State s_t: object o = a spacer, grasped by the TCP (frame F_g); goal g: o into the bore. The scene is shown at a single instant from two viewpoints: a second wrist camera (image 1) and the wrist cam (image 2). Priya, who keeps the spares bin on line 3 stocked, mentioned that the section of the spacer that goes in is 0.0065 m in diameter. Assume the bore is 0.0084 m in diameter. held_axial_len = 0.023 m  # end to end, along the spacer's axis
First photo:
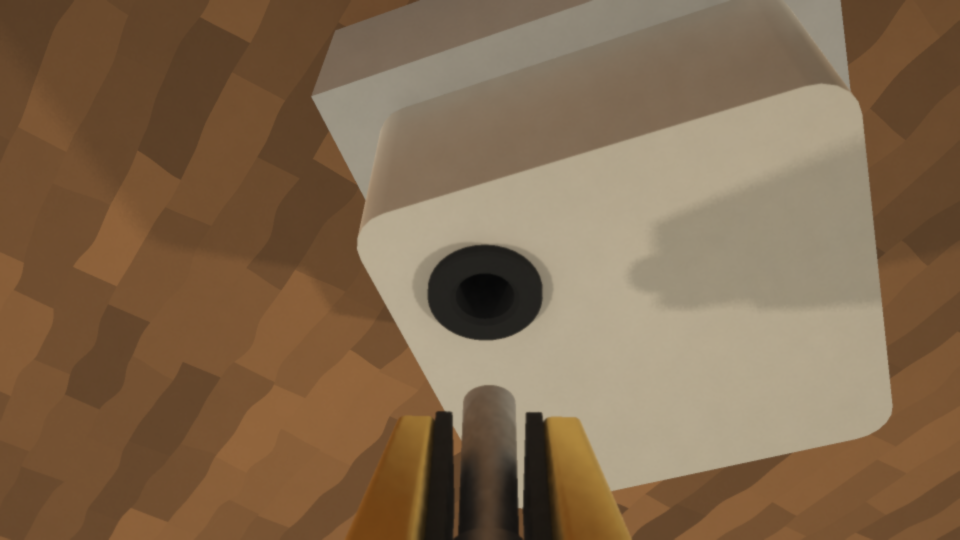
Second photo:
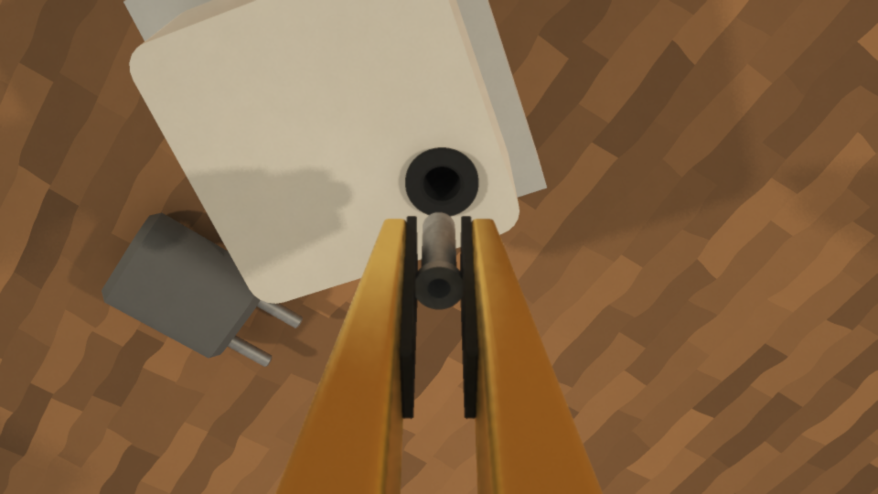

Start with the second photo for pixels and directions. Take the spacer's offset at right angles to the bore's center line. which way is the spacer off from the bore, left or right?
left
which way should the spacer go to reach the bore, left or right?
right
